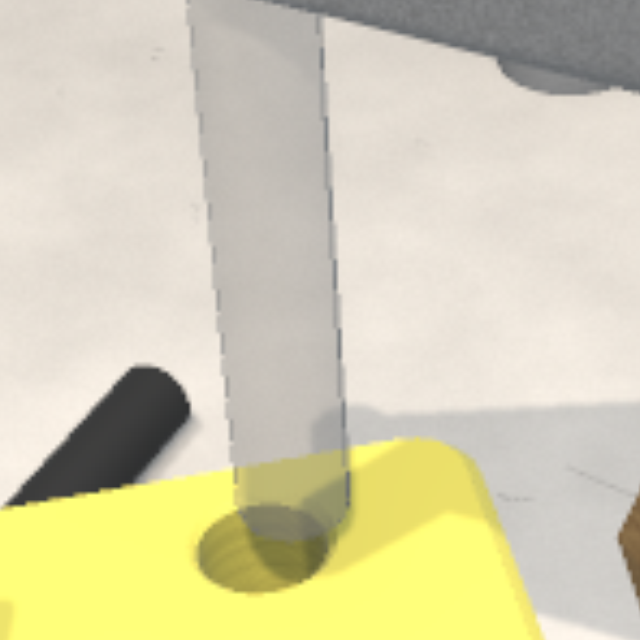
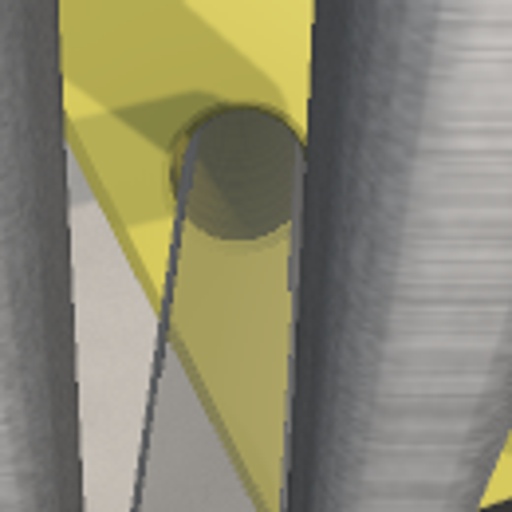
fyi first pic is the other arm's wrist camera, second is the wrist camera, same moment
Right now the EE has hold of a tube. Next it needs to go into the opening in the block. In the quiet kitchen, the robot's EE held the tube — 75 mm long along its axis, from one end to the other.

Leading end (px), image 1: [294, 509]
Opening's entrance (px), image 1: [262, 541]
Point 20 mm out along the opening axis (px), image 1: [240, 358]
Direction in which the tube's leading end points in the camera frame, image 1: [0.03, 0.81, 0.58]
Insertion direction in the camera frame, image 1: [0.04, 0.77, 0.64]
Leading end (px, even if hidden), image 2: [244, 166]
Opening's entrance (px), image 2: [239, 179]
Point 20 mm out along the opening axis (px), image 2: [244, 312]
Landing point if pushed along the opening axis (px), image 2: [242, 139]
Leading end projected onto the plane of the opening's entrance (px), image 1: [298, 547]

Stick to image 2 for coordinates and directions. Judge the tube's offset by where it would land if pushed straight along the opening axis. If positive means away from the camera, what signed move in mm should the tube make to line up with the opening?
+3.3 mm

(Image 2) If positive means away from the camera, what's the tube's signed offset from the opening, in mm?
-3.3 mm

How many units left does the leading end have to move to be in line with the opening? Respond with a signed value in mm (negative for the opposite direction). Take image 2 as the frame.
0.4

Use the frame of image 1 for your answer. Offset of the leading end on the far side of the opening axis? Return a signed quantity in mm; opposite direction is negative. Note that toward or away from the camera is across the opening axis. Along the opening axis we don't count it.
-1.2

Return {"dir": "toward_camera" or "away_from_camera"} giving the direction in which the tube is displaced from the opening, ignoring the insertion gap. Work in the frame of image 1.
{"dir": "toward_camera"}
